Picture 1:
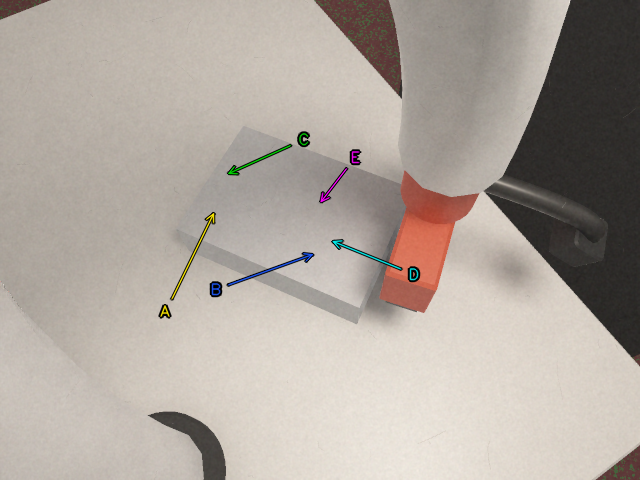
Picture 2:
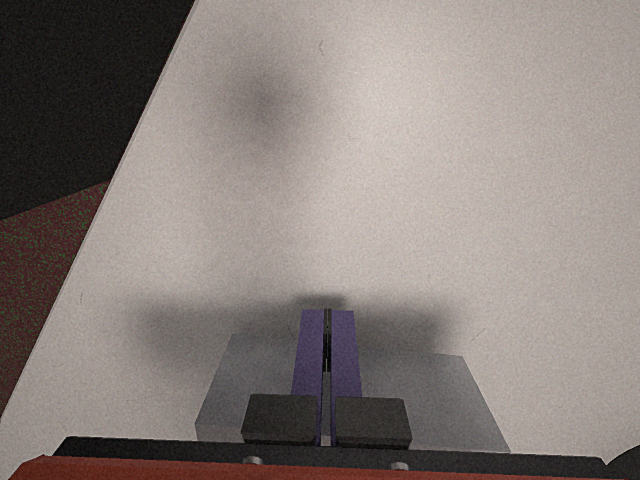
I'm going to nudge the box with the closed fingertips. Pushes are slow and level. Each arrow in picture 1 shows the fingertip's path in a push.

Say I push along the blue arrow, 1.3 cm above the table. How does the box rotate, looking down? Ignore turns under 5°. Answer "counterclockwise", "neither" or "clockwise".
counterclockwise
